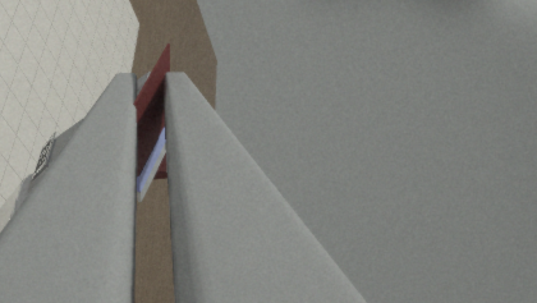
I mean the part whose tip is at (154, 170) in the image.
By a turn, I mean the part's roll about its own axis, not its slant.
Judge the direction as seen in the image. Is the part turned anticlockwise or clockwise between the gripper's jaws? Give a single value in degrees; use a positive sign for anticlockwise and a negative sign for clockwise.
-23

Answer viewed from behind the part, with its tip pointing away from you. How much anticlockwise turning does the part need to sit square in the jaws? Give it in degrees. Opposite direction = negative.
23

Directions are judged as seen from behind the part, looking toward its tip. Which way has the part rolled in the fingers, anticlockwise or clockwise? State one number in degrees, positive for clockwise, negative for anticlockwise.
23

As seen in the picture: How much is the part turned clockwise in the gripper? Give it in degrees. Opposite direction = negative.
23
